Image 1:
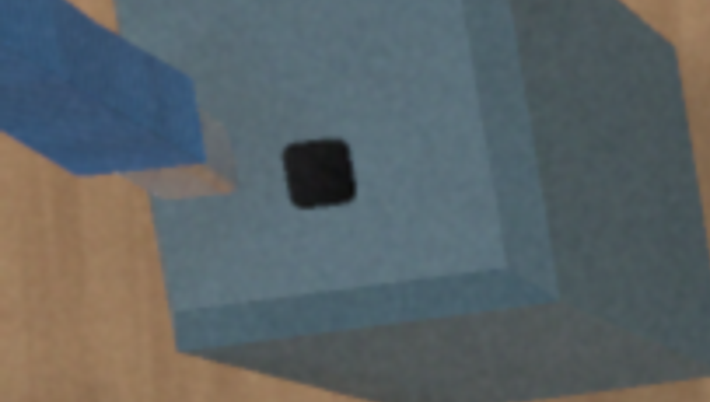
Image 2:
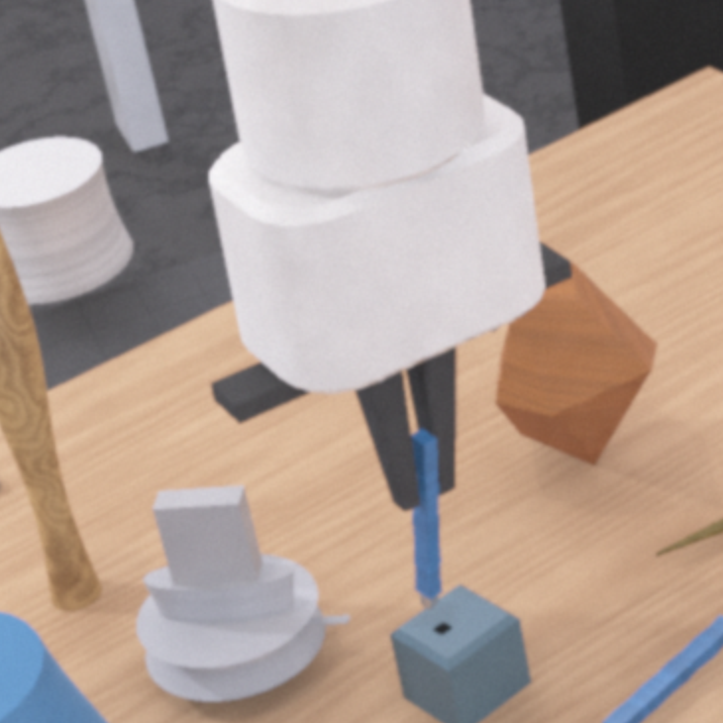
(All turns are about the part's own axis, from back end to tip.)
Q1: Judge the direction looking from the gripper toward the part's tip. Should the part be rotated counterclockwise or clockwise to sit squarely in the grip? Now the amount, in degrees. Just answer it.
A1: clockwise, 12 degrees
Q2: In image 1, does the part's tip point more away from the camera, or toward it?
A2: away
